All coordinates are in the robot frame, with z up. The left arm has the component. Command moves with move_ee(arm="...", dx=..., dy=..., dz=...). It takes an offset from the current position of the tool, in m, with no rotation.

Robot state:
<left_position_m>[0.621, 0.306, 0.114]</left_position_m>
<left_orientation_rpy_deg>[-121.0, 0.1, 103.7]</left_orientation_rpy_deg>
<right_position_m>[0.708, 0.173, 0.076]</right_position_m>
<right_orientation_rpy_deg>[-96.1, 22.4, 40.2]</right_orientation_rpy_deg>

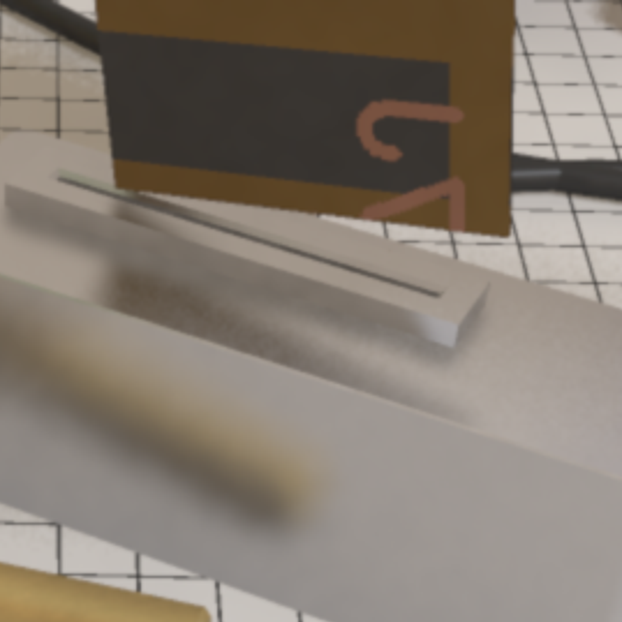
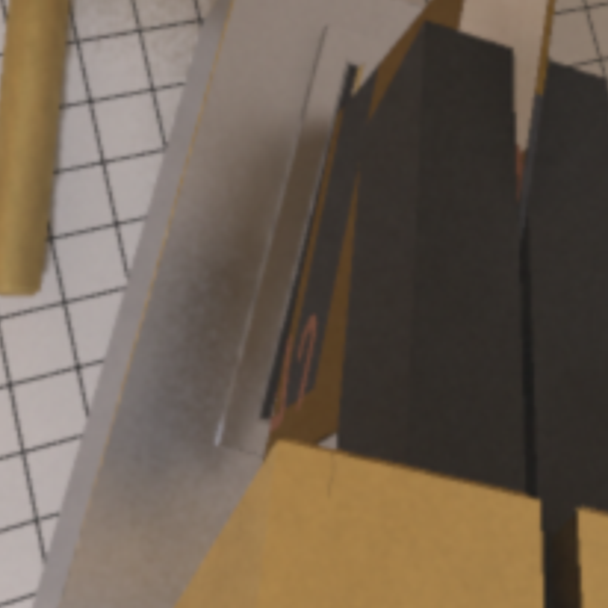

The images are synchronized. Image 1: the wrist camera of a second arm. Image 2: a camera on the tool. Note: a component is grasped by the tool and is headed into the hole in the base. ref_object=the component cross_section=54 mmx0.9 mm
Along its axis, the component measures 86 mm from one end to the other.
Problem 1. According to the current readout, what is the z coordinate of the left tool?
0.114
